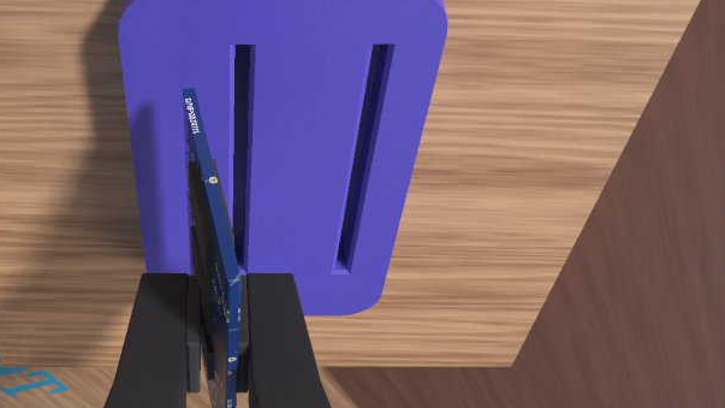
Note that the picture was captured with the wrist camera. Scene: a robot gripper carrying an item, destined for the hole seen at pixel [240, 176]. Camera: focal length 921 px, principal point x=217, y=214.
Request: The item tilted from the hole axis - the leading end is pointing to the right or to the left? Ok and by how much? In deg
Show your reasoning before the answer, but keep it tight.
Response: Leading end at x=192, y=213
30 mm back along its center line: x=229, y=379
If it were straight, that would be at x=188, y=383
The difference has a component of 40.0 px to the right
At about 7.13 px/mm, that's 40.0 / 7.13 = 5.6 mm
Its back end leans asin(5.6 / 30) = 11° that way, so its leading end points to the left
=> left, 11 degrees
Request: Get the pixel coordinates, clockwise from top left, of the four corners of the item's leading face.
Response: x=182, y=92, x=194, y=90, x=200, y=303, x=191, y=305
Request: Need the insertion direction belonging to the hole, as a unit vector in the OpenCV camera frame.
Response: [0.00, -0.79, 0.61]
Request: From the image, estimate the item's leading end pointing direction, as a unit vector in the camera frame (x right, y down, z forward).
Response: [-0.19, -0.78, 0.60]
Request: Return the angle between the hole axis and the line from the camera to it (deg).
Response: 50 degrees
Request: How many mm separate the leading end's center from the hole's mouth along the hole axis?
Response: 7.8 mm
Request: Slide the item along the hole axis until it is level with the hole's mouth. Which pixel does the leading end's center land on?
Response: x=193, y=176
